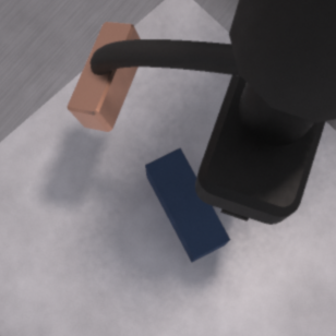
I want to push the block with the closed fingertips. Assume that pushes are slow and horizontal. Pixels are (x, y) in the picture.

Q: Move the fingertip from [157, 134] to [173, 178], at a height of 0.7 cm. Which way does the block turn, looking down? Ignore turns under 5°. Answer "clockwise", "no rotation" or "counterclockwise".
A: no rotation
